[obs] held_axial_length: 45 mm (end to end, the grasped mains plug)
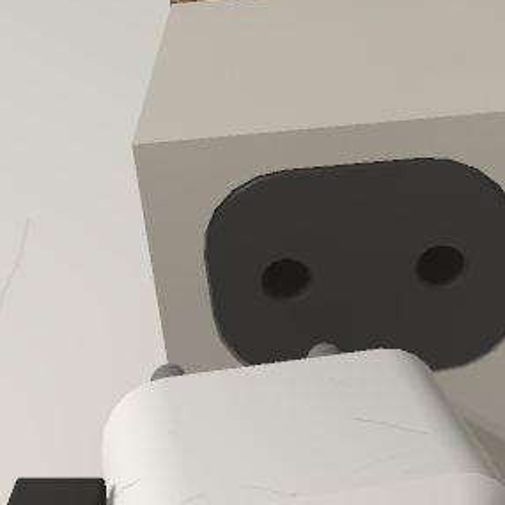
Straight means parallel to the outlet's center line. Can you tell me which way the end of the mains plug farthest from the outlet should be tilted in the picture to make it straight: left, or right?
Left
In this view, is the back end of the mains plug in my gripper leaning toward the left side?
No
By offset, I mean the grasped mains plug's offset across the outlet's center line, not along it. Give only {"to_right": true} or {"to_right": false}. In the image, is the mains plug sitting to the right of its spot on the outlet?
{"to_right": false}
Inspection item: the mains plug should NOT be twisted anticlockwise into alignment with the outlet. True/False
False
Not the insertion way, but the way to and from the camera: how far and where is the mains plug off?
10.0 mm too far from the camera
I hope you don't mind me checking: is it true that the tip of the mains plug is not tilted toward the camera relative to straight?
Yes
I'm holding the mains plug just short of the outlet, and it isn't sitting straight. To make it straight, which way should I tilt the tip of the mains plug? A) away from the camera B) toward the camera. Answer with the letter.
B
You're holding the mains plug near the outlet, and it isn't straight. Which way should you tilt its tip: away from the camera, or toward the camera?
toward
